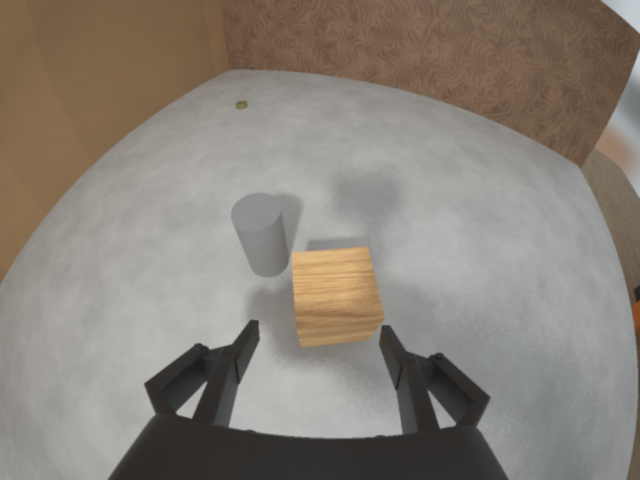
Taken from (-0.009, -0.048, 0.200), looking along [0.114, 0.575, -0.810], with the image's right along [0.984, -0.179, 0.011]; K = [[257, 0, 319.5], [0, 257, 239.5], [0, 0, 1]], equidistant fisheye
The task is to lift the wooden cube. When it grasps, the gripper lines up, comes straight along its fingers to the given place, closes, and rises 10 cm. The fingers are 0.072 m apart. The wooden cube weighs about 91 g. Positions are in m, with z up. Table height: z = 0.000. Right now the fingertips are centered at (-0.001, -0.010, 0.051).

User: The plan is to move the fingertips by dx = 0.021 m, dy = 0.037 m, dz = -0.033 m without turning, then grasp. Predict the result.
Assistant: It's held firmly, and lifts cleanly.

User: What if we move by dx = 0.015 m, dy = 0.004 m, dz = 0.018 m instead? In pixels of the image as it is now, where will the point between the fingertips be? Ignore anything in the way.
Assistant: (346, 313)

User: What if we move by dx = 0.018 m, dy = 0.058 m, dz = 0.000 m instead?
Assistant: (330, 249)

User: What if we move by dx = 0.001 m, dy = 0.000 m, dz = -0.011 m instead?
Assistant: (321, 338)

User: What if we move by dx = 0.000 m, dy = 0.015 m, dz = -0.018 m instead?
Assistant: (315, 320)
